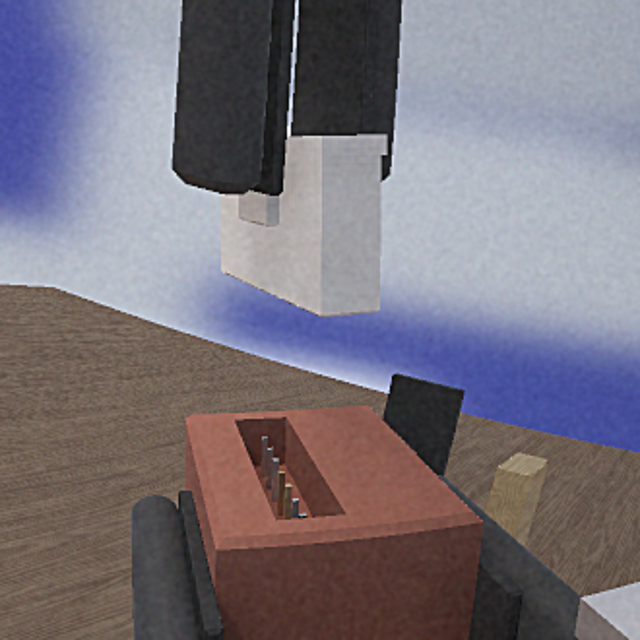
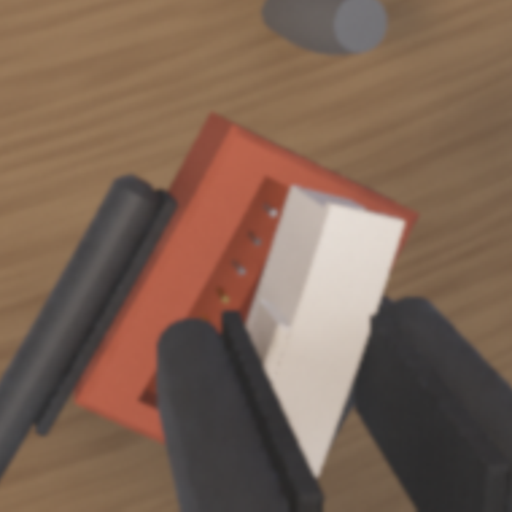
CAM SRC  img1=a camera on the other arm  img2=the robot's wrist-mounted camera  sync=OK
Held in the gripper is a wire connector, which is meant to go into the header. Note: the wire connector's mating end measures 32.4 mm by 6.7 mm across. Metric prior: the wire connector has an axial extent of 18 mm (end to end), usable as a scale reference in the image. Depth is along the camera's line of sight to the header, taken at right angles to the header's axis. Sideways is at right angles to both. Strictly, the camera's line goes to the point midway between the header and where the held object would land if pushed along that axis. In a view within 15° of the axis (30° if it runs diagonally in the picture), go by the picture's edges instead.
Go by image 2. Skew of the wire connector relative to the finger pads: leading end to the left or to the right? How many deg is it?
0°

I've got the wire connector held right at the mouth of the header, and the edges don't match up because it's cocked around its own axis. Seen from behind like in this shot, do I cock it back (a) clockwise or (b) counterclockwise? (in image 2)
a

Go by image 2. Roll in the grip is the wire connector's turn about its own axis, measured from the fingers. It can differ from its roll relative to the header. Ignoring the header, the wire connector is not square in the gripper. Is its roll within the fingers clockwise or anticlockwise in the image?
Clockwise

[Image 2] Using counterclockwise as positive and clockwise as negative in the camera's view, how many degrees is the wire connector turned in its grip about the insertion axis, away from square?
-19°

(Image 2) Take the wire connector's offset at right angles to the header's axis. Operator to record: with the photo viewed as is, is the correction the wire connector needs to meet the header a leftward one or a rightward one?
Leftward

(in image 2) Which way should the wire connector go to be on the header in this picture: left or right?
left

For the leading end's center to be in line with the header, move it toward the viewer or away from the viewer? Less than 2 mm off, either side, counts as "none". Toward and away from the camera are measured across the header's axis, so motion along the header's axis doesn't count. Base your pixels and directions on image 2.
none
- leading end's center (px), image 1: (289, 290)
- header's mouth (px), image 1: (282, 461)
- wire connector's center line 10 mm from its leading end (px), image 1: (290, 207)
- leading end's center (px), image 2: (275, 333)
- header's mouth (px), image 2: (227, 302)
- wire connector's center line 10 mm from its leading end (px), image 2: (293, 359)
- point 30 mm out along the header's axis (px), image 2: (272, 373)
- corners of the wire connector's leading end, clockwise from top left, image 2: (291, 184), (349, 199), (257, 471), (198, 459)
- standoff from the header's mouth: 0.021 m
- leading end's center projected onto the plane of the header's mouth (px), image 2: (243, 289)
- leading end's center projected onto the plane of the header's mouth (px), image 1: (286, 453)

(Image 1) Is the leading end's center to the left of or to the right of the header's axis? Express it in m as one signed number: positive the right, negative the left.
0.000
